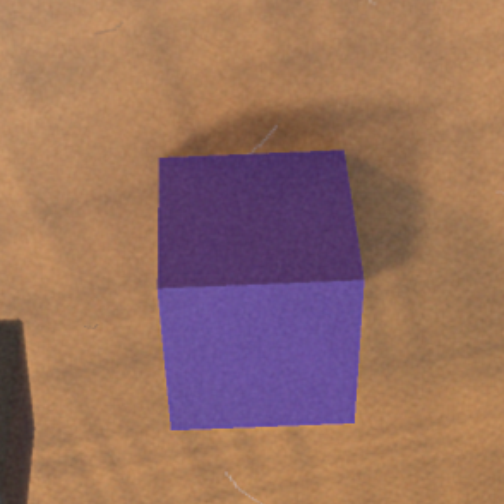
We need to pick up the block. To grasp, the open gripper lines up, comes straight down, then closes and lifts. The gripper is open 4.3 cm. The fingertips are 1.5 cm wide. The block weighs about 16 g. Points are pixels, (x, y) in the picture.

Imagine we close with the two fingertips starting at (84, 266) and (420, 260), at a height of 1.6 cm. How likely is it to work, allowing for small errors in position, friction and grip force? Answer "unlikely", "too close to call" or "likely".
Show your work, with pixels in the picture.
Way in: clear.
The fingers overlap it by 0.7 cm from their tips.
Width at the pads: 2.5 cm
Once gripped, the pads press on it head-on.
Weight: about 16 g
Center of mass: (257, 291), 1.1 cm horizontally from the middle of where it's gripped
The pads can hold that.
Answer: likely
